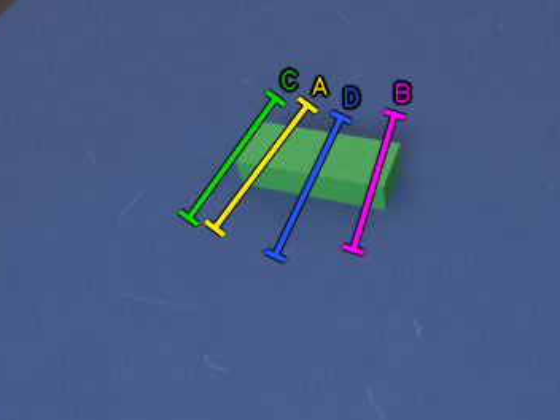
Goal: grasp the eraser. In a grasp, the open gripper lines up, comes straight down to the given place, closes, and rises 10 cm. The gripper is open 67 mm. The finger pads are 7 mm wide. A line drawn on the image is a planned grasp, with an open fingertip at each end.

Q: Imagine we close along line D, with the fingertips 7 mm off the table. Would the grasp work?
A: Yes
